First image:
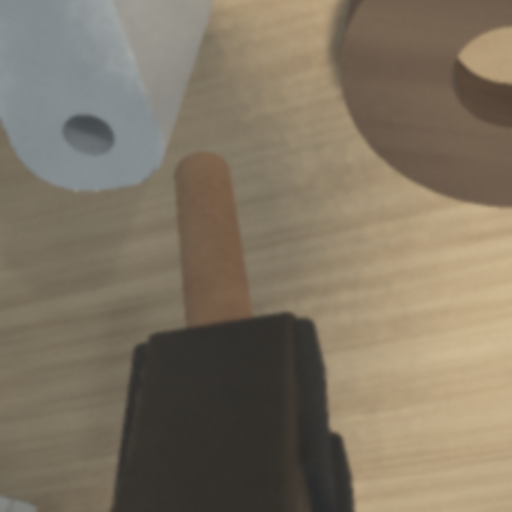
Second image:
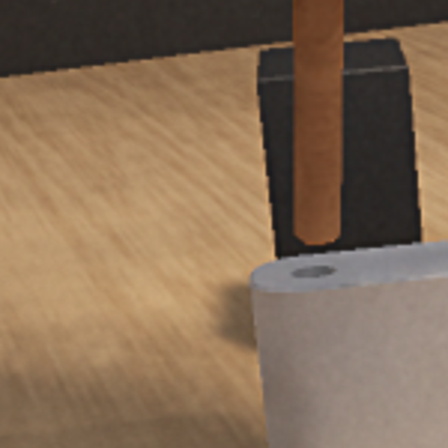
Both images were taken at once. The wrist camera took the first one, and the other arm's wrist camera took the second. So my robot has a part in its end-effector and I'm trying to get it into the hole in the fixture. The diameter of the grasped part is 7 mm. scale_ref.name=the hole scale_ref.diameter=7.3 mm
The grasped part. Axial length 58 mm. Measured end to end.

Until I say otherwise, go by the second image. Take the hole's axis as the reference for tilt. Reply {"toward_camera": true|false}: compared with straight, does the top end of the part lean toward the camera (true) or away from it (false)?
{"toward_camera": true}
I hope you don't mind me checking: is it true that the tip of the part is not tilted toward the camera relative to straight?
Yes
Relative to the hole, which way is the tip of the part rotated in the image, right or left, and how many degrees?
Left, 5.3 degrees
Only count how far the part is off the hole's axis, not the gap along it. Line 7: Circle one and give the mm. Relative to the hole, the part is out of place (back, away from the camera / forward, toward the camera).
Forward, toward the camera, 18.3 mm
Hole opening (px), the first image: (88, 135)
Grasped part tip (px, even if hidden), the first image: (201, 171)
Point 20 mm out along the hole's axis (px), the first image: (43, 242)
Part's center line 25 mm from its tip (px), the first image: (217, 306)
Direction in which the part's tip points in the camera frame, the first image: [-0.13, -0.42, 0.90]
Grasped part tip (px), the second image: (317, 236)
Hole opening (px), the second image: (313, 272)
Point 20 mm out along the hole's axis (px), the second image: (300, 147)
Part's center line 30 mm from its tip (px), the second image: (318, 46)
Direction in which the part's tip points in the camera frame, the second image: [-0.04, 0.77, 0.64]
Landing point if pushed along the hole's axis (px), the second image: (323, 301)
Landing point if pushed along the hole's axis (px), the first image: (216, 119)
